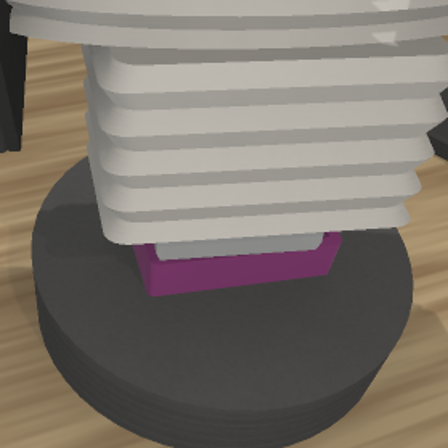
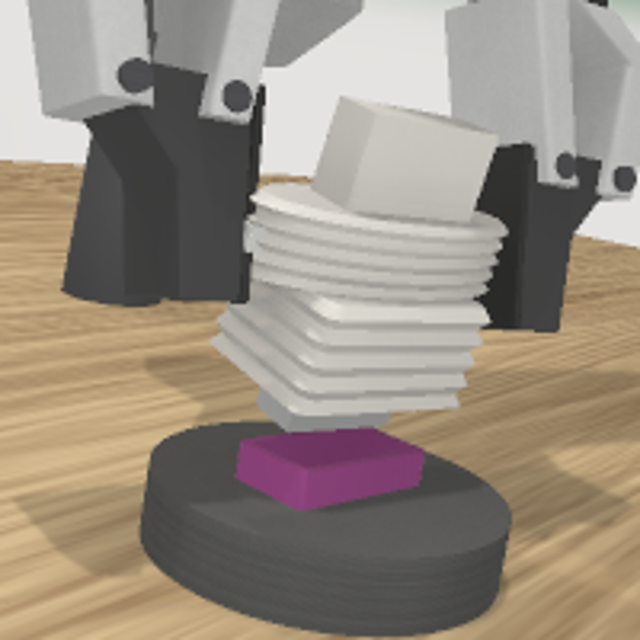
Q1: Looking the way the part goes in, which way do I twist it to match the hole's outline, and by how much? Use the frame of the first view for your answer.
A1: Counterclockwise, 5°
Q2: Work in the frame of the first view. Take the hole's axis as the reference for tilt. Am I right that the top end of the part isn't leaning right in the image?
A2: Yes
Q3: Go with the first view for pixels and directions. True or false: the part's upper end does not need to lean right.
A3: false
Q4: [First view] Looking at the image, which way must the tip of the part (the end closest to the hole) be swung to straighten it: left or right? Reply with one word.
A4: left
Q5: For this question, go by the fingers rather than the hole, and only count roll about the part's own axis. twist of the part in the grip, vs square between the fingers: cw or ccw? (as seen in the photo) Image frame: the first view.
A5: ccw
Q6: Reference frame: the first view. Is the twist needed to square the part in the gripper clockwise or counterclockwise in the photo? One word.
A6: clockwise
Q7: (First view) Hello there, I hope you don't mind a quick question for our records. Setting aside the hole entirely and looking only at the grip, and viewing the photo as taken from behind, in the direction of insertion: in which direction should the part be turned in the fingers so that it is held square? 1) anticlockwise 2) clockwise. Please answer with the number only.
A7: 2
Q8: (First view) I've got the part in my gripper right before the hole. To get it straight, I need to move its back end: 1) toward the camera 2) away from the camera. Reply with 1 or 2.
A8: 1
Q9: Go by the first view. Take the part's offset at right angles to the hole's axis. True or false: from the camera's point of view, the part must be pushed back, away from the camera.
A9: True
